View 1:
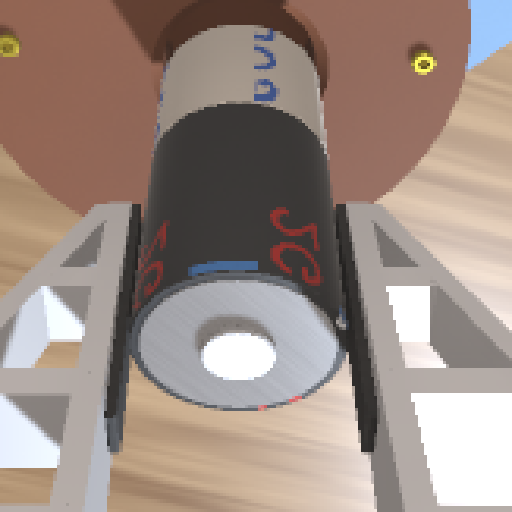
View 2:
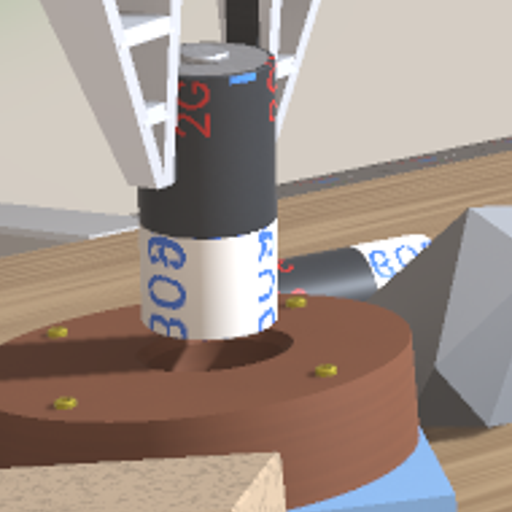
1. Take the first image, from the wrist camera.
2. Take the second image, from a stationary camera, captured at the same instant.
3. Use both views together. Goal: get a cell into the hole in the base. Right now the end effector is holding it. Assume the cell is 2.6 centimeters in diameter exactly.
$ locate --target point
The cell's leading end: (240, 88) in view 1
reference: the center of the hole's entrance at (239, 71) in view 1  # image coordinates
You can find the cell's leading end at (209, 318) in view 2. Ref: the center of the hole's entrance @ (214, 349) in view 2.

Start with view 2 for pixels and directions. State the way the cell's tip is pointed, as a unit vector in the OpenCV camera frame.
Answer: [0.04, 0.90, 0.44]
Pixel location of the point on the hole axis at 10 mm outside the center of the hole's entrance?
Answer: (208, 298)
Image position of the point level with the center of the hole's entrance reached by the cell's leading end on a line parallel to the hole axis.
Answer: (213, 348)
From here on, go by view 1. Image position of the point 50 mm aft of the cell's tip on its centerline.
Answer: (238, 347)
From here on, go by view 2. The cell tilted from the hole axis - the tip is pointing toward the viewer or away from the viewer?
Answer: Away
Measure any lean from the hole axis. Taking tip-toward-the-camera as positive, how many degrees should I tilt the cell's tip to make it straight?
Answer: 5 degrees
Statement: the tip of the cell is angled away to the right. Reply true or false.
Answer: false
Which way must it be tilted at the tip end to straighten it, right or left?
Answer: right
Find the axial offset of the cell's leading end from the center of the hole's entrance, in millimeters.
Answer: 6.1 mm
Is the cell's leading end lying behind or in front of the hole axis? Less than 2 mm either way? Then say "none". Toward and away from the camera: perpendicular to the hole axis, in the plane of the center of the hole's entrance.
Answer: none
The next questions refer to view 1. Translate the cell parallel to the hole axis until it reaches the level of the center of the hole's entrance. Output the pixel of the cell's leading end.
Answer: (239, 70)
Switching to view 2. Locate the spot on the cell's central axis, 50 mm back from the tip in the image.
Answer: (204, 58)
